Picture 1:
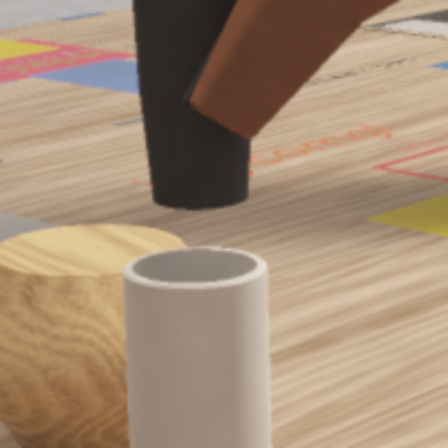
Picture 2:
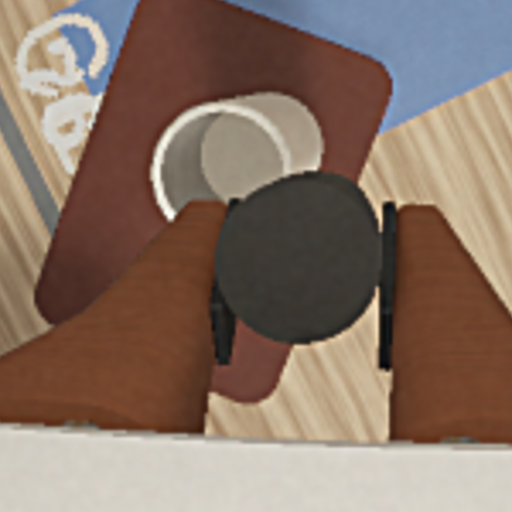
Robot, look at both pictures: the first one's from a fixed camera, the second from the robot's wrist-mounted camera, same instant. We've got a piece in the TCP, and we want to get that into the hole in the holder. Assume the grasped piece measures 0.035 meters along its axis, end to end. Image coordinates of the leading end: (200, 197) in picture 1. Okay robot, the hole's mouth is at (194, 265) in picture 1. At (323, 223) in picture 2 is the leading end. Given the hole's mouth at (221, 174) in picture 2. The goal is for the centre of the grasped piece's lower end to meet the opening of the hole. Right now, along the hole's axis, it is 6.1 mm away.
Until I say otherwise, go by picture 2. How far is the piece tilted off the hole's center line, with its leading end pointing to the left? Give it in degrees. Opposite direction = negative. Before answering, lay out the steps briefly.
Leading end at (323, 223)
30 mm back along its center line: (302, 255)
If it were straight, that would be at (305, 257)
The difference has a component of 3.3 px to the left
At about 8.55 px/mm, that's 3.3 / 8.55 = 0.4 mm
Its back end leans asin(0.4 / 30) = 1° that way, so its leading end points to the right
=> -1
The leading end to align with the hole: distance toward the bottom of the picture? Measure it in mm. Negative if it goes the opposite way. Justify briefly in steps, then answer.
Leading end at (323, 223), hole at (221, 174)
Gap along the axis ≈ 6.1 mm
Pushed straight in, it lands at (326, 218)
Its miss has a component of 43.0 px toward the bottom of the picture
Scale that way ≈ 6.77 px/mm
Offset = 43.0 / 6.77 = 6.4 mm
=> -6.4
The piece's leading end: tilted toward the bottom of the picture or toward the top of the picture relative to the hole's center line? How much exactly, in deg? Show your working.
Leading end at (323, 223)
30 mm back along its center line: (302, 255)
If it were straight, that would be at (305, 257)
The difference has a component of 1.9 px toward the top of the picture
At about 8.47 px/mm, that's 1.9 / 8.47 = 0.2 mm
Its back end leans asin(0.2 / 30) = 0° that way
=> 0 degrees
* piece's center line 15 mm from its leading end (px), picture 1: (197, 102)
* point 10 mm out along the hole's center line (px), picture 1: (192, 199)
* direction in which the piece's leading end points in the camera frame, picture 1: [0.03, 0.98, 0.21]
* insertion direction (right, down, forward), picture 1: [0.03, 0.98, 0.20]
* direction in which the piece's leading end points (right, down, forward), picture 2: [0.11, -0.09, 0.99]
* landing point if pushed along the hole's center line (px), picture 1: (201, 236)
